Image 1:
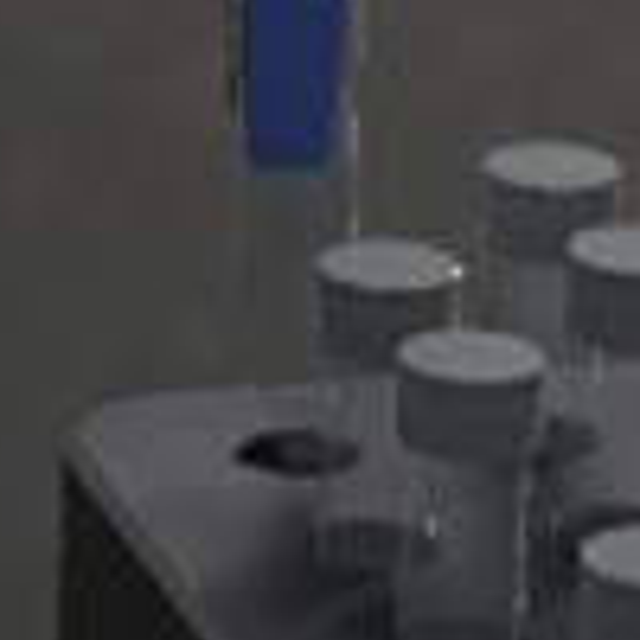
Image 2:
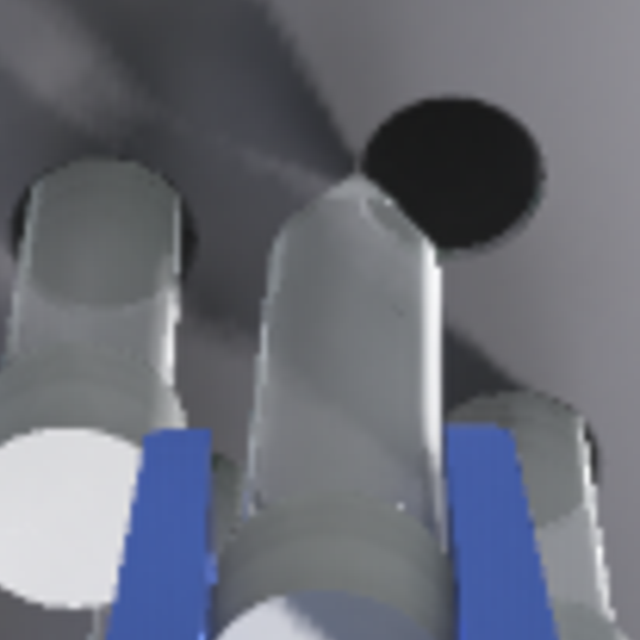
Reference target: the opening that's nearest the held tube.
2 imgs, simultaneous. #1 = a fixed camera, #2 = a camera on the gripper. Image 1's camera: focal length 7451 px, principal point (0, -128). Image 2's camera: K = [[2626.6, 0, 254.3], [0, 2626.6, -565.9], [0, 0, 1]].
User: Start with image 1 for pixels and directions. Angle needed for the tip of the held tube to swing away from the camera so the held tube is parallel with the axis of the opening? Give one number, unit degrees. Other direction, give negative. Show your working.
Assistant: If it were straight, the held tube would be seen about 69° from end-on
It's seen about 66° from end-on
Its rear end leans 69 - 66 = 3° toward the camera, so its tip points away from the camera
Answer: -3
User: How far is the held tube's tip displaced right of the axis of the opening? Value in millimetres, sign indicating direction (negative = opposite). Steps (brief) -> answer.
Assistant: Tip at (307, 461), opening at (296, 452)
Gap along the axis ≈ 1.2 mm
Pushed straight in, it lands at (306, 476)
Its miss has a component of 10.7 px right
Scale that way ≈ 13.11 px/mm
Offset = 10.7 / 13.11 = 0.8 mm
Answer: 0.8
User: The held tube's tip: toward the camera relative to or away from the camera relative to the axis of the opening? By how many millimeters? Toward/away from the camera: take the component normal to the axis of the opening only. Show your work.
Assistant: Image 1: tip at (307, 461), opening at (296, 452)
Image 2: tip at (357, 194), opening at (449, 178)
Let g be the gap along the axis, d the offset away from image 1's camera, and s the offset to the right in image 1
s ≈ 0.8 mm
In image 1 it looks -0.7 mm out along the axis: 0.93 g + 0.36 d = -0.7
In image 2 it looks -5.1 mm across the axis (right is positive): 0.98 d - 0.21 s = -5.1
Solving: g = 1.2 mm, d = -5.0 mm
Answer: toward, 5.0 mm
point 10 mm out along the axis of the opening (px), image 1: (302, 329)
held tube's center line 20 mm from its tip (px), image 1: (299, 218)
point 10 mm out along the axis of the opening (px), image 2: (460, 292)
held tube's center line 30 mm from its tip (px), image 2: (337, 552)
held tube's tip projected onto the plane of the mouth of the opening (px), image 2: (356, 181)
